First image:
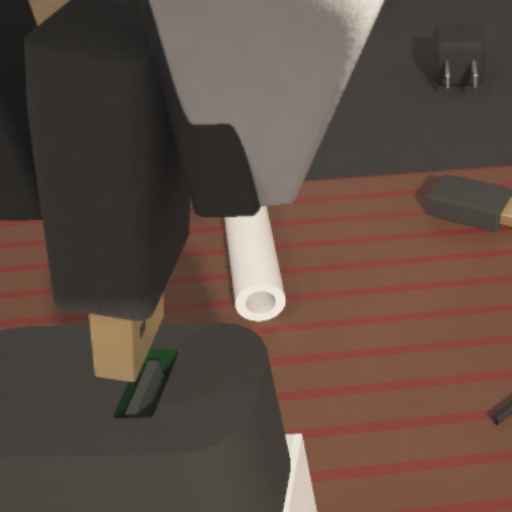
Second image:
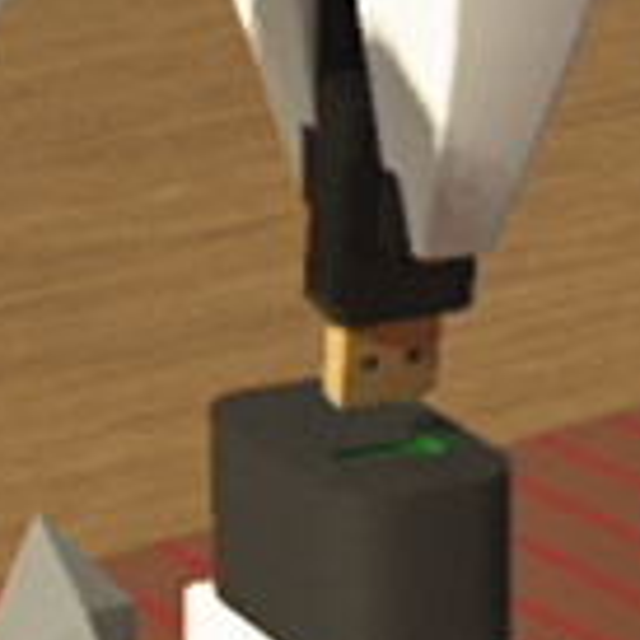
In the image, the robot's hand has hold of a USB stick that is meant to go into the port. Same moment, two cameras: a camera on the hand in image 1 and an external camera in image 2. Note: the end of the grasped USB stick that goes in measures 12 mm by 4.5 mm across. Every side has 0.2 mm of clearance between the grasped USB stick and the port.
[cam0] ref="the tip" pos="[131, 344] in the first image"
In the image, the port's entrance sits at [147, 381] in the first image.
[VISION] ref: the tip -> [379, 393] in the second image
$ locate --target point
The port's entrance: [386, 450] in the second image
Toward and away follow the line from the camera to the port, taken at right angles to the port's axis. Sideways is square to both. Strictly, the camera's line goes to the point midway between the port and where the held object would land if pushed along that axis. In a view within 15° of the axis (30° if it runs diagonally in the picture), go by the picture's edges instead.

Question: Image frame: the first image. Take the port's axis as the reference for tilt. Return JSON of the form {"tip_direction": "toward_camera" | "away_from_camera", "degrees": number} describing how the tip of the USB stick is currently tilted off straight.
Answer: {"tip_direction": "away_from_camera", "degrees": 8}
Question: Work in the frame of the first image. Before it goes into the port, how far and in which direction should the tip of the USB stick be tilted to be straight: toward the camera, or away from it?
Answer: 8° toward the camera
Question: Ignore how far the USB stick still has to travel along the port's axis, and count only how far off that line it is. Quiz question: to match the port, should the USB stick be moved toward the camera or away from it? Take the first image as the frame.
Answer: Away from it
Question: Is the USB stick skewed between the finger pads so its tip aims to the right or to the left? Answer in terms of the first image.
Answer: Left
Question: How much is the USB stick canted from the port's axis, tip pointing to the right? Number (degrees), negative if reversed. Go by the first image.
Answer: -12
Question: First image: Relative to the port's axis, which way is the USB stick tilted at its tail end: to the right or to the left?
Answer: Right
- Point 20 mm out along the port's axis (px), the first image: [99, 252]
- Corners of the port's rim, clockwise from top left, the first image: [143, 349], [180, 348], [152, 417], [111, 418]
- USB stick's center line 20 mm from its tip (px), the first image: [124, 207]
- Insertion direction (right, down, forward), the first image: [0.01, 0.78, 0.63]
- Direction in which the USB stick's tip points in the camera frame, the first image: [-0.24, 0.74, 0.63]
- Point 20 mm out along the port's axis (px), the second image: [384, 280]
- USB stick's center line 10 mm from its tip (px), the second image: [386, 316]
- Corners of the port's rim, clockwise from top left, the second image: [326, 452], [426, 436], [446, 448], [345, 464]
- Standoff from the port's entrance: 6.9 mm
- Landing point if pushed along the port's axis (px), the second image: [380, 451]
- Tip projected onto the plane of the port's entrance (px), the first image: [146, 385]
